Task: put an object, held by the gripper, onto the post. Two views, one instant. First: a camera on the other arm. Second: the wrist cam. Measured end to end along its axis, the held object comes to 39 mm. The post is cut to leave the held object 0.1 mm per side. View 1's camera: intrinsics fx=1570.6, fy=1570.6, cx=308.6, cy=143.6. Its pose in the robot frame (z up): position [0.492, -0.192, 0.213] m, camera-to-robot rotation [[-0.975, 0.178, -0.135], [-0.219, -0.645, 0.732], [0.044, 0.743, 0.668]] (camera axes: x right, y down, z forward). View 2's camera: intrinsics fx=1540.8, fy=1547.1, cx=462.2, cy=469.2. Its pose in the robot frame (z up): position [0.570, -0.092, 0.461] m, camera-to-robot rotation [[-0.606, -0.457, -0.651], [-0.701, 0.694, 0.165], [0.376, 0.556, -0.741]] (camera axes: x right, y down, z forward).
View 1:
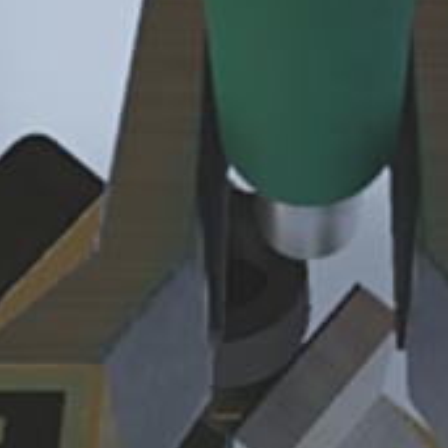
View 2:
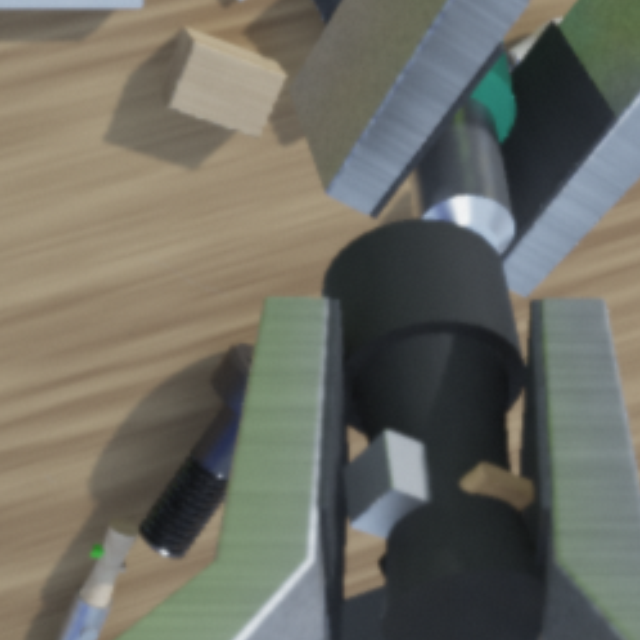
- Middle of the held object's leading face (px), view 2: (413, 283)
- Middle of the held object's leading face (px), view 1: (221, 264)
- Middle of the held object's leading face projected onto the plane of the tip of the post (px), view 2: (404, 206)
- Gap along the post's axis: 11.0 mm
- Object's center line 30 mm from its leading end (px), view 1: (240, 356)
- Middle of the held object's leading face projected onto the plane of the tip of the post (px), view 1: (216, 224)
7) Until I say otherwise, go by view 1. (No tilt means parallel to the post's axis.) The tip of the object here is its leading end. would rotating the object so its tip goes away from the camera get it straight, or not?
no
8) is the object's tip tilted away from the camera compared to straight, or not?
yes
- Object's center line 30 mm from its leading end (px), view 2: (454, 529)
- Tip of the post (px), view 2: (467, 246)
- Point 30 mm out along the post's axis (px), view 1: (309, 315)
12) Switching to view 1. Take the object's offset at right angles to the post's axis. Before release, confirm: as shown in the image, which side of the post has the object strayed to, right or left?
Left
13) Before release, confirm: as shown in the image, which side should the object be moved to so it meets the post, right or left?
Right
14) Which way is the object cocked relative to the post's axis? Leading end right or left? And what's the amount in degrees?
Left, 1.4°
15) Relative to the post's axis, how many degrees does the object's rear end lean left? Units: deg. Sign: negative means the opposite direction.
-1.4
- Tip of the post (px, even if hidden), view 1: (309, 217)
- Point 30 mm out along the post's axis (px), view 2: (499, 469)
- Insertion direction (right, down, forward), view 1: [0.00, -0.43, -0.90]
